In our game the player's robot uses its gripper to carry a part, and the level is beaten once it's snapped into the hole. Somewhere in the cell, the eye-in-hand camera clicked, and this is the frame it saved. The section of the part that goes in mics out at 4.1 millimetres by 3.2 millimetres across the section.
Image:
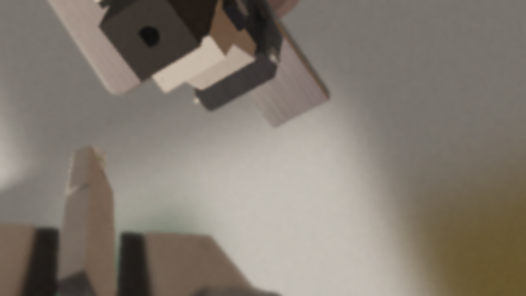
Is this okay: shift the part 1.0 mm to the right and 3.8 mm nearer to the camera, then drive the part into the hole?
Not yet. Swing the part's back end 5° to the left and 21° further from the camera, pivoting on its tip. Turn it 12° anticlockwise, as seen from its back end. Then make that move, and push it straight in.
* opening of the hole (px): (149, 36)
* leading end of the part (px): (94, 157)
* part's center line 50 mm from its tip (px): (88, 269)
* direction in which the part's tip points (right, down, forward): [0.05, -0.24, 0.97]
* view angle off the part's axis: 14°
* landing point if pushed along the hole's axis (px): (138, 50)
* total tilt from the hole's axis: 22°
